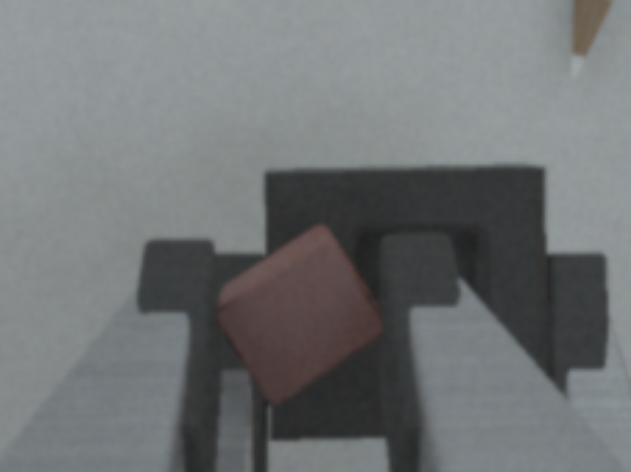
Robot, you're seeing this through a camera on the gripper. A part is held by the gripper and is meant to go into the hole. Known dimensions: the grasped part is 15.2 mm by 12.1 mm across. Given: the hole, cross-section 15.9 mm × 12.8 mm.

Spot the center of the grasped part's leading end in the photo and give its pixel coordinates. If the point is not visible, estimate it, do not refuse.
(297, 296)
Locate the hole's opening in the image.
(419, 283)
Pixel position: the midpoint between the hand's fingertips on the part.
(299, 311)
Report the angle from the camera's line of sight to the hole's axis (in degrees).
8
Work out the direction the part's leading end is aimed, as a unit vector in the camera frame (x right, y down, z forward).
[-0.02, 0.00, 1.00]
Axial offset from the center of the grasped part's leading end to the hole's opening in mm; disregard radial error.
Hard to tell from nearly end-on: roughly 0 to 11 mm. A look from the side would help.
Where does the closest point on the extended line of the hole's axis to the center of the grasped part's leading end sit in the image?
(423, 287)
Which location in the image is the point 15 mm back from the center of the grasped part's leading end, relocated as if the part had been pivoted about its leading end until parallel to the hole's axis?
(298, 313)
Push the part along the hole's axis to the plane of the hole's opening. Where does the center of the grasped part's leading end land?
(297, 292)
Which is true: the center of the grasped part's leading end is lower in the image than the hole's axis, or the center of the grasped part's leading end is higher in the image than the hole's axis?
lower
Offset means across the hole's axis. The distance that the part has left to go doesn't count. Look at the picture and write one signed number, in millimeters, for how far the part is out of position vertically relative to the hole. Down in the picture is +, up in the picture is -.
+1 mm
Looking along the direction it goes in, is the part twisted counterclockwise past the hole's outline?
Yes.
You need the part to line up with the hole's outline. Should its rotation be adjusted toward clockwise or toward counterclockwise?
It should be adjusted toward clockwise.
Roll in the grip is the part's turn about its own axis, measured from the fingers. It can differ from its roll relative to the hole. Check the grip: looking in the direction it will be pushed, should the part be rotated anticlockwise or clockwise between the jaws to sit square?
It should be rotated clockwise between the jaws.
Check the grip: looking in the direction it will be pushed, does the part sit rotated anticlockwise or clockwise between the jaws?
It sits rotated anticlockwise between the jaws.
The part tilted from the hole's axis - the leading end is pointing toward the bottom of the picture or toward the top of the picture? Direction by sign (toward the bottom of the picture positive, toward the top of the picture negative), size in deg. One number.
0
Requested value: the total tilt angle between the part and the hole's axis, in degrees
1
